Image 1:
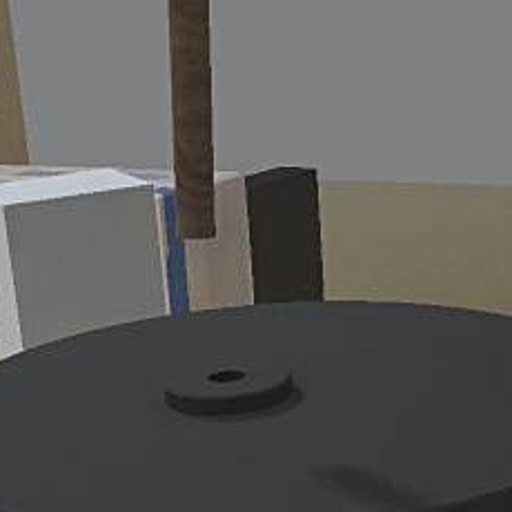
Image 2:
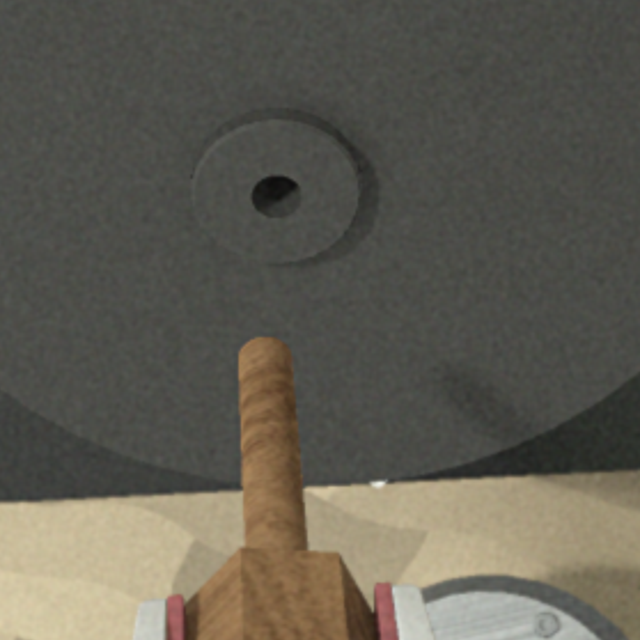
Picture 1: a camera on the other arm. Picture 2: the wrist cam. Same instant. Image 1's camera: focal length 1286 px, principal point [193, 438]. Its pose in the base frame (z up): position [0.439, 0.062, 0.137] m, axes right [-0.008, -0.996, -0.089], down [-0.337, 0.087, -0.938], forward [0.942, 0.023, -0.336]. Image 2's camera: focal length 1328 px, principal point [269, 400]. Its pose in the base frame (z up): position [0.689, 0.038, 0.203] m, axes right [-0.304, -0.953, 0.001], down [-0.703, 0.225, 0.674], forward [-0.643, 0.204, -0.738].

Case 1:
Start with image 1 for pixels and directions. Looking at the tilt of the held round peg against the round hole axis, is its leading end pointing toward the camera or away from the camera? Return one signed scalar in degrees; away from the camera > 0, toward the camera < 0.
-3

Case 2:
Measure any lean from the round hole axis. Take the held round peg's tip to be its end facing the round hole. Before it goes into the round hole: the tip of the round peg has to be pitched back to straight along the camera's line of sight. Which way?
Away from the lens

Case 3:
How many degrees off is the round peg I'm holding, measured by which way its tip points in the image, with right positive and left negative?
-3°

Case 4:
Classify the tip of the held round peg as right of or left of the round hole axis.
Left

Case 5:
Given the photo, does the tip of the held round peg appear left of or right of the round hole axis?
Left

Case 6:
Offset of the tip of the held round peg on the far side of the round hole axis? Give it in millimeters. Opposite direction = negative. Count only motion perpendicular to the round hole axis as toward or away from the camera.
-4.1
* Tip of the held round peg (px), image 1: [196, 237]
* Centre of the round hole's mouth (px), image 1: [227, 376]
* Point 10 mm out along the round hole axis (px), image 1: [221, 307]
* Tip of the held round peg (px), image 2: [265, 358]
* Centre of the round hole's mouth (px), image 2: [276, 196]
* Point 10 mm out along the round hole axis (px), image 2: [277, 252]
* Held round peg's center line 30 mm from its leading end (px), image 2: [278, 581]
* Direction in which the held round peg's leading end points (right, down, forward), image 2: [-0.04, -0.62, 0.79]
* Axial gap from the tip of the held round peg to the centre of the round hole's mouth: 21.0 mm
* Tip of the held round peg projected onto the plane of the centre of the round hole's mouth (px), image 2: [265, 233]
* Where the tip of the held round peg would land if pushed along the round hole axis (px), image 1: [209, 386]
